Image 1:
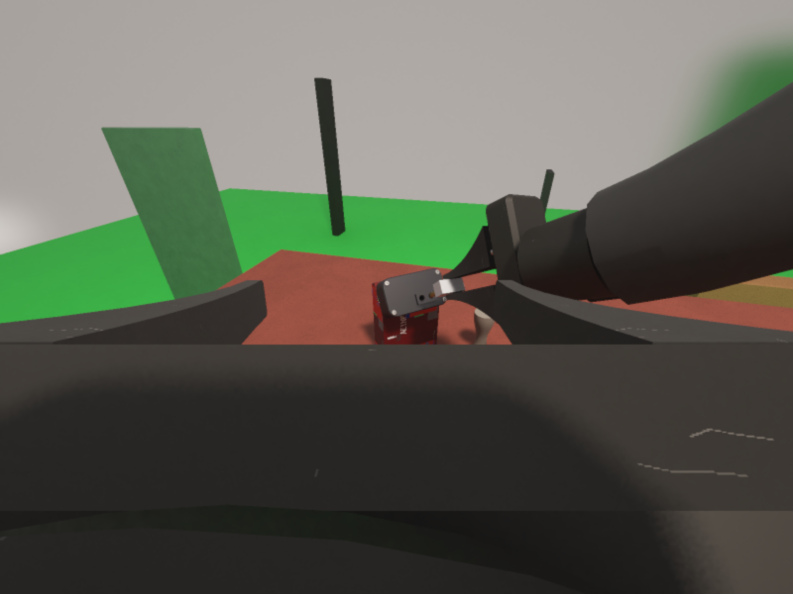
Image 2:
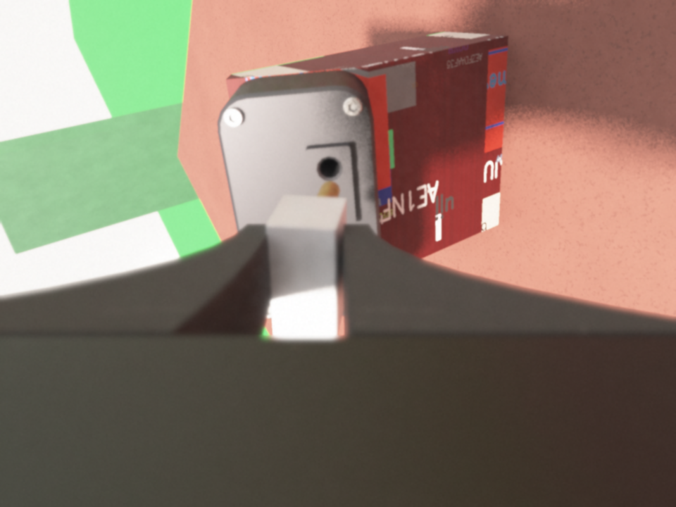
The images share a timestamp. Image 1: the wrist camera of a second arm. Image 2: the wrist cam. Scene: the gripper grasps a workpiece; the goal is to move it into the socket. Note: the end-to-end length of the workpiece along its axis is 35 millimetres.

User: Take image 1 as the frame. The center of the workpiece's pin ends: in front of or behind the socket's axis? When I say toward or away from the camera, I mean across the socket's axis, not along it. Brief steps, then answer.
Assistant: Image 1: tip at (436, 294), socket at (426, 296)
Image 2: tip at (330, 212), socket at (331, 189)
Let g be the gap along the axis, d the offset away from image 1's camera, and s the offset downward in image 1
s ≈ 0.0 mm
In image 1 it looks 10.4 mm out along the axis: 0.44 g + 0.9 d = 10.4
In image 2 it looks 5.8 mm out along the axis: 0.37 g - 0.92 d - 0.1 s = 5.8
Solving: g = 20.0 mm, d = 1.8 mm
Answer: Behind
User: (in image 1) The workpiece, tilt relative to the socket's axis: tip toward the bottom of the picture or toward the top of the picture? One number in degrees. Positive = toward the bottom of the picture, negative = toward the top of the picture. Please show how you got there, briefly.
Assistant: Tip at (436, 294)
30 mm back along its center line: (450, 286)
If it were straight, that would be at (451, 291)
The difference has a component of 4.4 px toward the top of the picture
At about 1.04 px/mm, that's 4.4 / 1.04 = 4.2 mm
Its tail end leans asin(4.2 / 30) = 8° that way, so its tip points toward the bottom of the picture
Answer: 8
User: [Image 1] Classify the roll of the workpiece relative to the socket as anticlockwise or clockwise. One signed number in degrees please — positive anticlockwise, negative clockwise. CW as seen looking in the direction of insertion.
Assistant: -5
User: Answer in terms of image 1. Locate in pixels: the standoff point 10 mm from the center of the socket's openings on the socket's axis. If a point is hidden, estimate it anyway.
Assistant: (430, 295)
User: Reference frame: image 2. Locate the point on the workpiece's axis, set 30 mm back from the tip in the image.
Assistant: (307, 273)
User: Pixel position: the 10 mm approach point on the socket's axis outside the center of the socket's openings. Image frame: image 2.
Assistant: (331, 203)
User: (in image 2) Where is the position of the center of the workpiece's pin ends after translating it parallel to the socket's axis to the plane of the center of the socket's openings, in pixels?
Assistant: (331, 183)
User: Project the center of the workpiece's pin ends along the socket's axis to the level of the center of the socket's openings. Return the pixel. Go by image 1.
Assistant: (428, 296)
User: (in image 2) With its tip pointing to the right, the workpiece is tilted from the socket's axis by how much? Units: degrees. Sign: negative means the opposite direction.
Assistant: 8
